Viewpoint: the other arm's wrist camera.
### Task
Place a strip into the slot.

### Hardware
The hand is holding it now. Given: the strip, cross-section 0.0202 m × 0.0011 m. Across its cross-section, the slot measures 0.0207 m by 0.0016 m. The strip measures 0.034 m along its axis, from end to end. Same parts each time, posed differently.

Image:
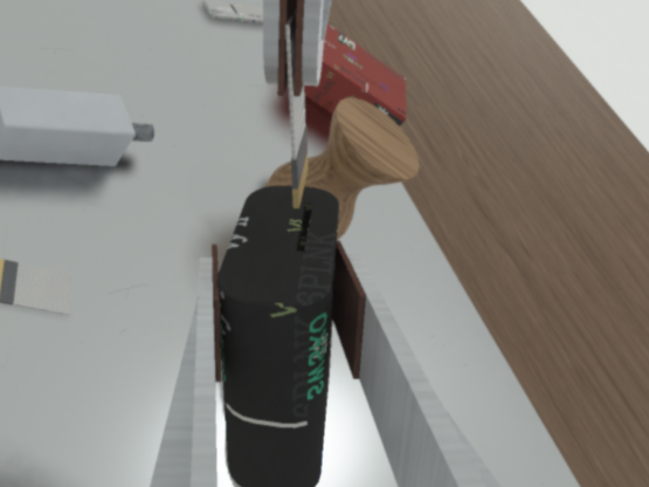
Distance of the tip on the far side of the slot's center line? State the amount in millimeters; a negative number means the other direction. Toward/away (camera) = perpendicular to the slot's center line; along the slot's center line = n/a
-2

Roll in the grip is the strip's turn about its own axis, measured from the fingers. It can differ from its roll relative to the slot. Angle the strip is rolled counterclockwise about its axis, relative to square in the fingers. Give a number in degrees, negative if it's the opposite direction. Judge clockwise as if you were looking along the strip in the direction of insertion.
0

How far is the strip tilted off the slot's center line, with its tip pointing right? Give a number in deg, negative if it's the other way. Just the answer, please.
+3

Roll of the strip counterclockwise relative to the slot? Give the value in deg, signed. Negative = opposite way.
0
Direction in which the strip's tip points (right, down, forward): [0.12, 0.89, 0.43]

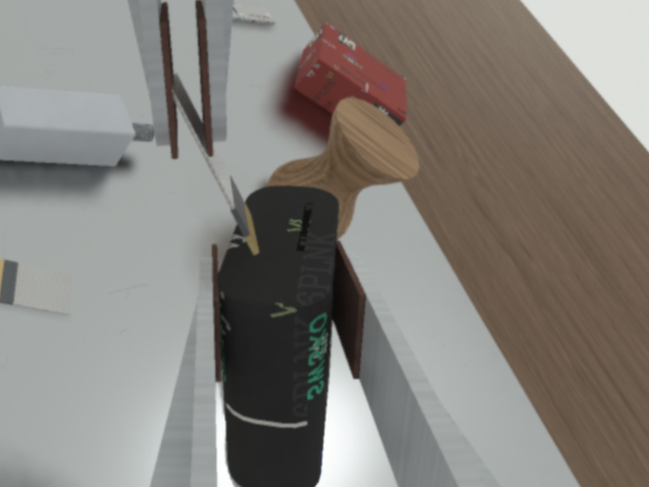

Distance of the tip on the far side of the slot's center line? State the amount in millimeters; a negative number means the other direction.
-11

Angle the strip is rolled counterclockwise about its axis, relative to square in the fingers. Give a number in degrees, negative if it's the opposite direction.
-2

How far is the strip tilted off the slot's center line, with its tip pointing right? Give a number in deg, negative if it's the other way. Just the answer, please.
+24

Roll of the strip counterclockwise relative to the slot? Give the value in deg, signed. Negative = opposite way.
+16
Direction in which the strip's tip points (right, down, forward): [0.46, 0.83, 0.31]

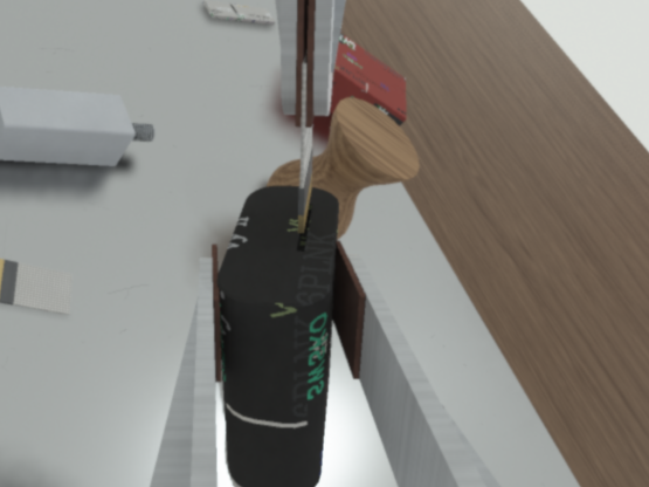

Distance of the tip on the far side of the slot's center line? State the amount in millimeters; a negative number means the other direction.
0

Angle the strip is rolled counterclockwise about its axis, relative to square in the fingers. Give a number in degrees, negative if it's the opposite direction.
0

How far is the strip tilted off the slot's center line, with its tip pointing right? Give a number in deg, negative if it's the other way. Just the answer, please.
0

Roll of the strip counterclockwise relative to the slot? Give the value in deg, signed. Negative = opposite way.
0
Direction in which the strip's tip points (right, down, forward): [0.07, 0.87, 0.49]

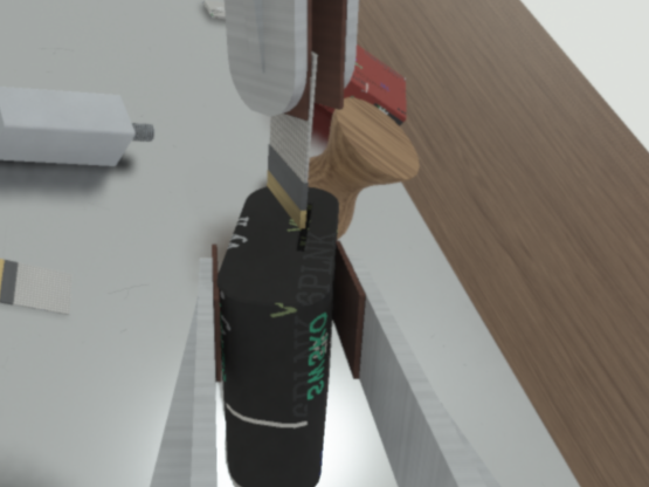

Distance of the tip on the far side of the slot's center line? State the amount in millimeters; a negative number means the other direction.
-2

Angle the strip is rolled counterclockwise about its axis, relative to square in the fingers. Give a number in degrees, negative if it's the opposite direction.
-22

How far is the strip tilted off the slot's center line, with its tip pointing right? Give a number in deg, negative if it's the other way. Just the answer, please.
-3

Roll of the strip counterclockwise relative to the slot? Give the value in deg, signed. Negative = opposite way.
+27
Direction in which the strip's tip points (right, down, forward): [0.02, 0.87, 0.49]

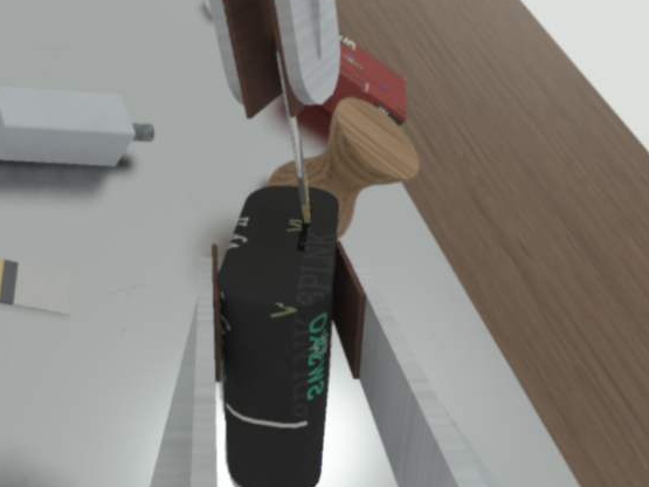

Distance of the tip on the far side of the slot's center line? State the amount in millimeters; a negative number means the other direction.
0

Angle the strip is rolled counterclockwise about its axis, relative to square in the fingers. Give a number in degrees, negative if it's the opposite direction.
+25

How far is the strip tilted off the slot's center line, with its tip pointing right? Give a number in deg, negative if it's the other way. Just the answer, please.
+10

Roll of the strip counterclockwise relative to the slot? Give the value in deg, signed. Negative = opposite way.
+7
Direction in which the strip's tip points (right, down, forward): [0.23, 0.87, 0.44]

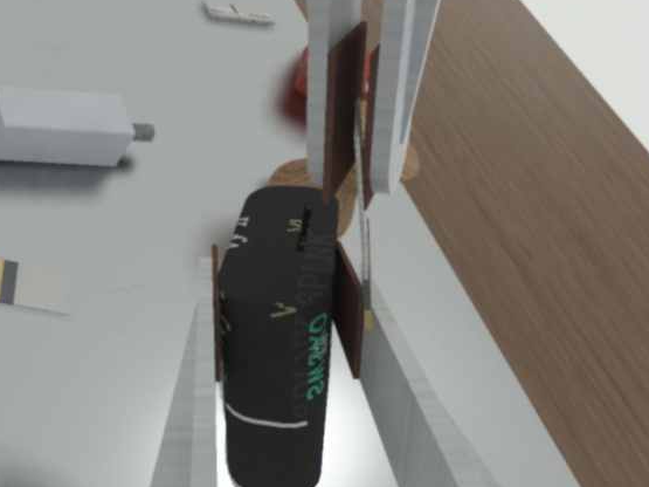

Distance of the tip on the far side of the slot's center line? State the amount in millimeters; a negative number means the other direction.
-24

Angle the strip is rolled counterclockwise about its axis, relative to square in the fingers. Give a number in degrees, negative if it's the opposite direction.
+13

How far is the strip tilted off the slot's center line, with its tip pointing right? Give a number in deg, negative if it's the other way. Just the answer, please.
+7

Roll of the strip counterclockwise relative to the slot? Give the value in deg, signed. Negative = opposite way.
+1
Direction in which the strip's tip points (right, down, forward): [0.18, 0.87, 0.46]
